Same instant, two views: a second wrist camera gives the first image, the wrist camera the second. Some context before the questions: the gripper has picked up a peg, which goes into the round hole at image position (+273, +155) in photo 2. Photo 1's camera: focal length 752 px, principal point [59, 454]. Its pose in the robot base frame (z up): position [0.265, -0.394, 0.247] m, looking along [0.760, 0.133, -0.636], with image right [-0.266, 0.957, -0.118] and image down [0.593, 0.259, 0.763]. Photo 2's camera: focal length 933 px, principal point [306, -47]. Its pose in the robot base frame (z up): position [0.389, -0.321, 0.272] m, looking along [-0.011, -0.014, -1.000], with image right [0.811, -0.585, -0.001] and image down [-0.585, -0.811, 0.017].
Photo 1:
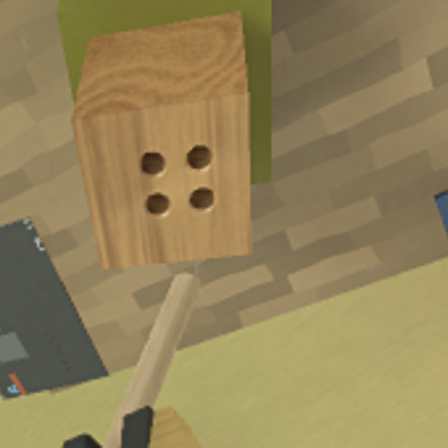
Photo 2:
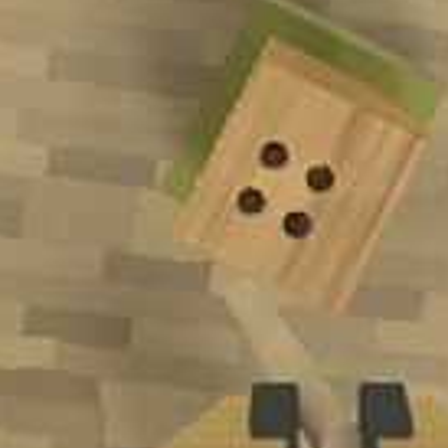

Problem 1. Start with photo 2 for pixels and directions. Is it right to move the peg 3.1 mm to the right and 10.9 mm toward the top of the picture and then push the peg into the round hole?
Not yet. Swing the peg's back end 18.4° to the left, pivoting on its tip. Then make that move, and slide it straight in.
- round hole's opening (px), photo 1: [202, 200]
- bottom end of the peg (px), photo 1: [187, 283]
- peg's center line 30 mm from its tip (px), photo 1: [136, 407]
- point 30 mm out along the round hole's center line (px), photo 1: [202, 276]
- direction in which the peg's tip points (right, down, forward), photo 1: [0.37, -0.81, 0.45]
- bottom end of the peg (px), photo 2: [243, 296]
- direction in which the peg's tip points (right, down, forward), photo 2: [-0.31, -0.04, 0.95]
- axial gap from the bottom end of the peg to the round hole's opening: 46.7 mm
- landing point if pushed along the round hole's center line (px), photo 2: [258, 208]
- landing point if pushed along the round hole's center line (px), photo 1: [189, 158]
